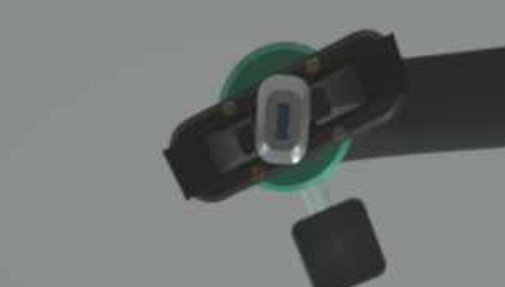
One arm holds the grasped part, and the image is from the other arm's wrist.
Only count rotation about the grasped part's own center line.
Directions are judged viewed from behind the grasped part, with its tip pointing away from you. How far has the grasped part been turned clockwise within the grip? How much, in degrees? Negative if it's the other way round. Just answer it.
-29
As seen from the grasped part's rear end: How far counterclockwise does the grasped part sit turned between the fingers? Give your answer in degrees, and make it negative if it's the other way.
29
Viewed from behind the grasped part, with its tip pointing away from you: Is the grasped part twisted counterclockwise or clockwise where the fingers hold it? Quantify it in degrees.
counterclockwise, 29°
